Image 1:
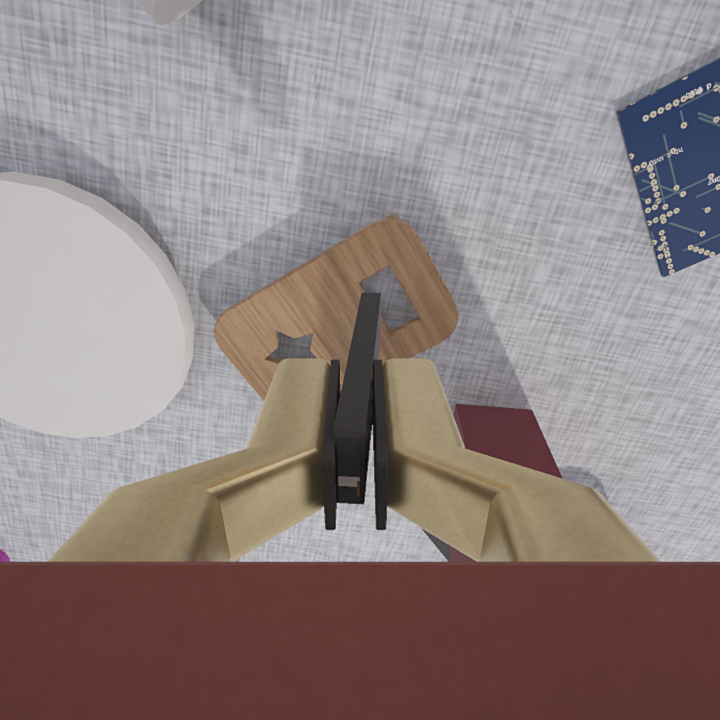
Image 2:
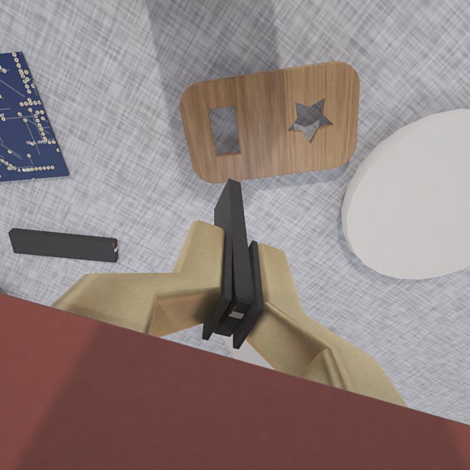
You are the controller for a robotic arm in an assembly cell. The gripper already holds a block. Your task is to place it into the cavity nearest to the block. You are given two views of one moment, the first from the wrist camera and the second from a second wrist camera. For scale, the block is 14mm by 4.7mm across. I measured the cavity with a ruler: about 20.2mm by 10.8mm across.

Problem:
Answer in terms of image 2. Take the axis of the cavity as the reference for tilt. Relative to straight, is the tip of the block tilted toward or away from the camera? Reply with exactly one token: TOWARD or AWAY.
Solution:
TOWARD
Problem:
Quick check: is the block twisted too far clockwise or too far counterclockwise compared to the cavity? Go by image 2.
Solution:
clockwise
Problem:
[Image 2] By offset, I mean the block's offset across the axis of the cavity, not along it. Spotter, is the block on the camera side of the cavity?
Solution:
No
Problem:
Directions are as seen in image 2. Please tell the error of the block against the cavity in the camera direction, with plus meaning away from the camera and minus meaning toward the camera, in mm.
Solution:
+12.0 mm
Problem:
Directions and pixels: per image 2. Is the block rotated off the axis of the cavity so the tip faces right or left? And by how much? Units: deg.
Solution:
2 deg left
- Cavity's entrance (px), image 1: x=390, y=302
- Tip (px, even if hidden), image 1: x=371, y=318
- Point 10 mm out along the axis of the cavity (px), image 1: x=390, y=315
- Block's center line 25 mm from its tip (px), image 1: x=363, y=368
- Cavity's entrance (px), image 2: x=224, y=132
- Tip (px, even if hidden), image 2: x=226, y=195
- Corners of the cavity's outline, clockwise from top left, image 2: x=208, y=110, x=234, y=106, x=240, y=153, x=216, y=156
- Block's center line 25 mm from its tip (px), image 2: x=229, y=237
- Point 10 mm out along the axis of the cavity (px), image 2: x=224, y=140
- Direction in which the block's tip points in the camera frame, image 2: [-0.04, -0.61, 0.79]
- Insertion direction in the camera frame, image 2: [-0.01, -0.56, 0.83]
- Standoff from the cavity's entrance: 34.2 mm
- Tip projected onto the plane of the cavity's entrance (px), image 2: x=227, y=159
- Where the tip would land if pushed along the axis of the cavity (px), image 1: x=371, y=269
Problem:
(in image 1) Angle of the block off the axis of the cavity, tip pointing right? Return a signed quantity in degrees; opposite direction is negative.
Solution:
+3
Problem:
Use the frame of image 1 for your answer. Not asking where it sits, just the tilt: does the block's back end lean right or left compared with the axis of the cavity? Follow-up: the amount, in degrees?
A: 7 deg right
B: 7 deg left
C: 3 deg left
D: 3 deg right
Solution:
C
